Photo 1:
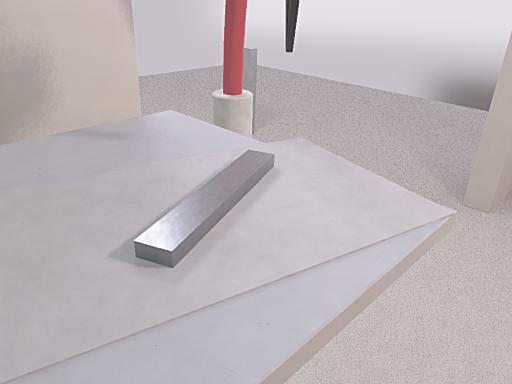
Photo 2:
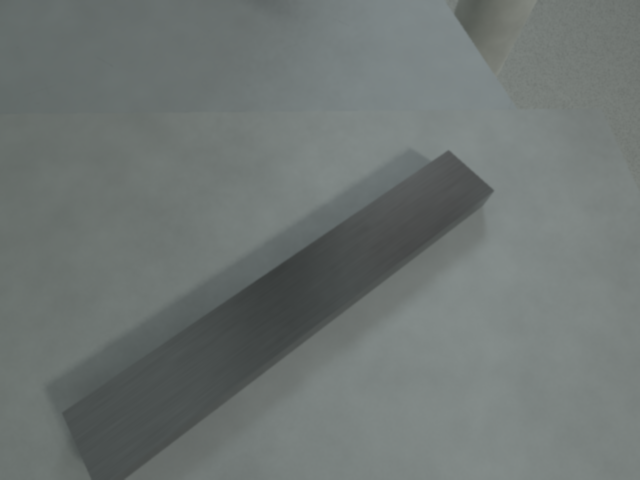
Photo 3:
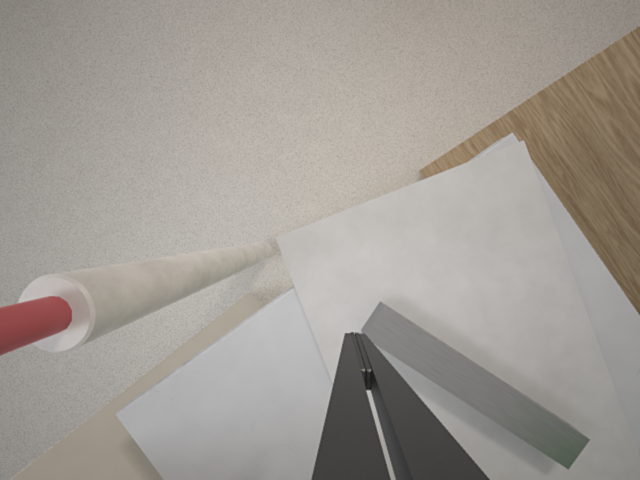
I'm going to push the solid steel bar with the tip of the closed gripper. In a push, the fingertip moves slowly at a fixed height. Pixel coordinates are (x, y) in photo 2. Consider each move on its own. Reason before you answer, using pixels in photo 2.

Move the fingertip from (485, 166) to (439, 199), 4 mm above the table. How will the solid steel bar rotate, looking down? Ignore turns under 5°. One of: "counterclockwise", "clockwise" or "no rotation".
Center of mass: (308, 291)
The line of the push goes through the center of mass.
That leaves almost no lever to turn it.
Answer: no rotation

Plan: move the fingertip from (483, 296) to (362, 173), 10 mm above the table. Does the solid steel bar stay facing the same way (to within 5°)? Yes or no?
Center of mass: (308, 291)
Looking along the push, its line passes 79 mm right of the center of mass.
Pushing on the right turns it counterclockwise.
Answer: No

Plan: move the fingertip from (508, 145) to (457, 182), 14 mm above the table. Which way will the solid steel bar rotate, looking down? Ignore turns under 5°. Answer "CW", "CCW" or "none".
Center of mass: (308, 291)
The line of the push goes through the center of mass.
That leaves almost no lever to turn it.
Answer: none

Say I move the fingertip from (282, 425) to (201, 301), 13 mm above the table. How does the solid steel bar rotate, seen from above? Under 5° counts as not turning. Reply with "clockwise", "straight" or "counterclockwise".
Center of mass: (308, 291)
Looking along the push, its line passes 52 mm left of the center of mass.
Pushing on the left turns it clockwise.
Answer: clockwise

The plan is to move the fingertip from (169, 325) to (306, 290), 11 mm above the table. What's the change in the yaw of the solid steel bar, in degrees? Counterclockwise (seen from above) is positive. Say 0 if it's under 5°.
Center of mass: (308, 291)
The line of the push goes through the center of mass.
The fingertip meets that side 68° from head-on, so it slides along it, and the force ends up right of the center of mass.
That turns it counterclockwise.
Answer: 10

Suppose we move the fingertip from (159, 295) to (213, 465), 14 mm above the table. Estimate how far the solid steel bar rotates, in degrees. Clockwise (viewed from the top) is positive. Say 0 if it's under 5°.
Center of mass: (308, 291)
Looking along the push, its line passes 77 mm right of the center of mass.
Pushing on the right turns it counterclockwise.
Answer: -24
